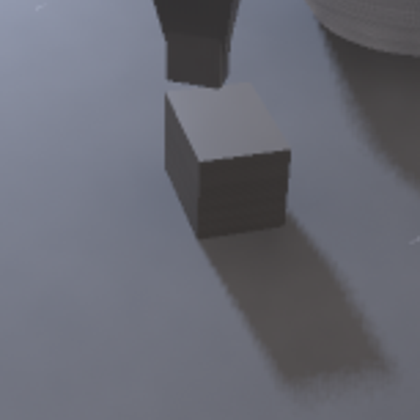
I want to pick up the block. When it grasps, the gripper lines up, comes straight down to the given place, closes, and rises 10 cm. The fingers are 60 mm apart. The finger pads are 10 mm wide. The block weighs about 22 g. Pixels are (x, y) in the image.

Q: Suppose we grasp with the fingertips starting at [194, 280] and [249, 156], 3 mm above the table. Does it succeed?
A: No.
